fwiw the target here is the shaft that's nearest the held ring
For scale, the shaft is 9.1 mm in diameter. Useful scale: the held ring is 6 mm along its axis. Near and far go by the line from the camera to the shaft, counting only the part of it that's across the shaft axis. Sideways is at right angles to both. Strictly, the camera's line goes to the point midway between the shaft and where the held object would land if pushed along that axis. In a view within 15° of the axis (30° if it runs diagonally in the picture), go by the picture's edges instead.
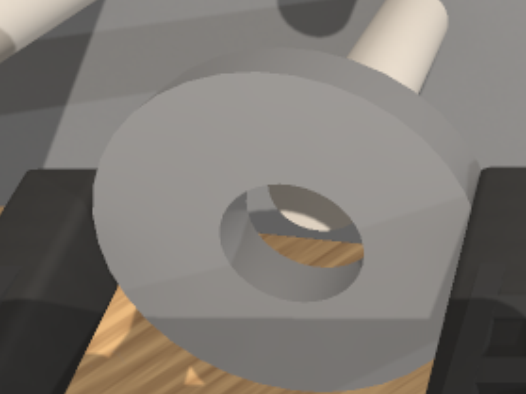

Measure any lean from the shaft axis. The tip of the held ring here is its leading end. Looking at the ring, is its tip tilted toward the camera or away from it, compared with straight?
toward
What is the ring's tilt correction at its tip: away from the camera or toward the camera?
The tip needs 5° away from the camera.
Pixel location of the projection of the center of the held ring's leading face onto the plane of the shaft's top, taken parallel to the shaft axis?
(323, 197)
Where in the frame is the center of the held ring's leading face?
(315, 212)
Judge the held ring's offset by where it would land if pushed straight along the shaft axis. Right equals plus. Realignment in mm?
-1 mm
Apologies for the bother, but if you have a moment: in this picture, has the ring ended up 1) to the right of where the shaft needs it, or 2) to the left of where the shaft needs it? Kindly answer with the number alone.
1
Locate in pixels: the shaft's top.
(319, 188)
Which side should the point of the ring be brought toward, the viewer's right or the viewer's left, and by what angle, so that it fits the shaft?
The viewer's left, 4°
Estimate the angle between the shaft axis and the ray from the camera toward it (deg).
30
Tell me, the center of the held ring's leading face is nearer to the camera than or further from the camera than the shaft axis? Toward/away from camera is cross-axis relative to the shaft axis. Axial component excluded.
further
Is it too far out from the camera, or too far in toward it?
Too far out from the camera, 1 mm.
